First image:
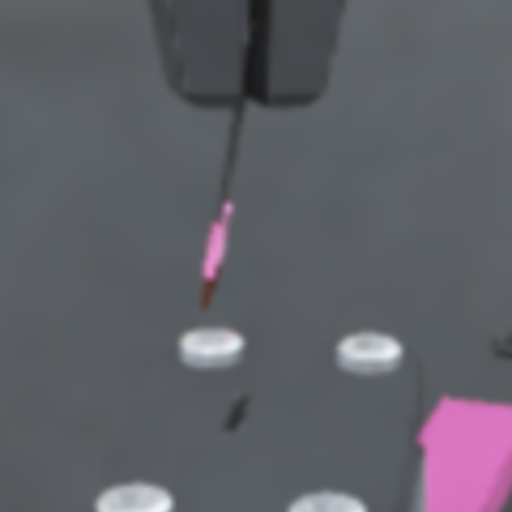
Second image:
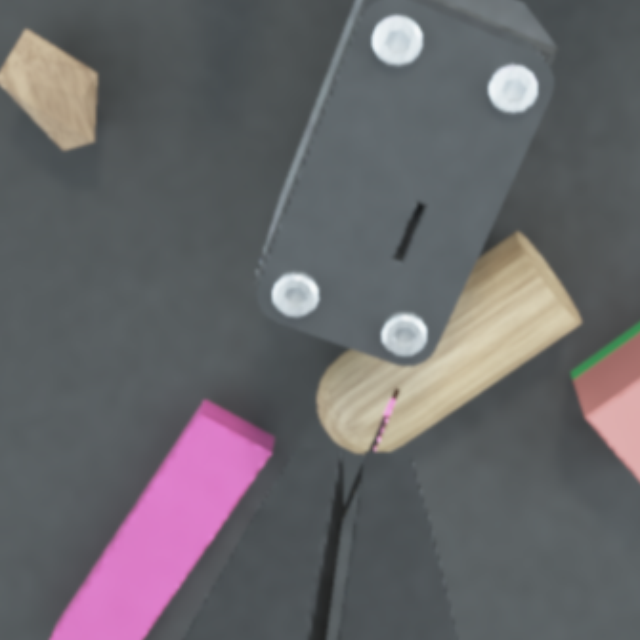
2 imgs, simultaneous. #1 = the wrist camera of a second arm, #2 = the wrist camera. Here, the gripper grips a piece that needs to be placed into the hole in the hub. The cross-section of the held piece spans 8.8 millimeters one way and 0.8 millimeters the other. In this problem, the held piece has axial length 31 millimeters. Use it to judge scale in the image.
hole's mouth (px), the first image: (237, 411)
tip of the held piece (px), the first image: (208, 296)
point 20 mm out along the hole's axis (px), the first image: (231, 218)
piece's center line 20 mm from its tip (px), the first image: (236, 125)
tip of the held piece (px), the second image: (388, 413)
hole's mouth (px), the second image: (409, 233)
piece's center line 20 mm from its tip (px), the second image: (361, 472)
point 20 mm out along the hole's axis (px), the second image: (411, 282)
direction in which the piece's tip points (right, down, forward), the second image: [0.12, -0.32, 0.94]
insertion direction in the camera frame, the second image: [-0.05, -0.38, 0.92]
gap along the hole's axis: 0.23 cm
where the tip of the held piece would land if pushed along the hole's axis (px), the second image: (388, 406)
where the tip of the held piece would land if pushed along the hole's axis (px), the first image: (209, 315)

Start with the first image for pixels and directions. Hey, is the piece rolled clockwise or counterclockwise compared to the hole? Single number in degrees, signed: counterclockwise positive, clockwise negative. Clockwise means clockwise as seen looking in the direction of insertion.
2.2

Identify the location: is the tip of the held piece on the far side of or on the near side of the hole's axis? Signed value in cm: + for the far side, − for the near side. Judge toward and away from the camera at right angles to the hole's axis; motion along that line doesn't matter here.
2.82

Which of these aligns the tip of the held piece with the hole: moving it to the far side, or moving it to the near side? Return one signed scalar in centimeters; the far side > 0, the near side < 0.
-2.82

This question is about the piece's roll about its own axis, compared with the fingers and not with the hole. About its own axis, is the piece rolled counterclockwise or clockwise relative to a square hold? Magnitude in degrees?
18.0° clockwise

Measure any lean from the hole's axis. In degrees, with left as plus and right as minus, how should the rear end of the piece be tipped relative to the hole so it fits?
+10.6°
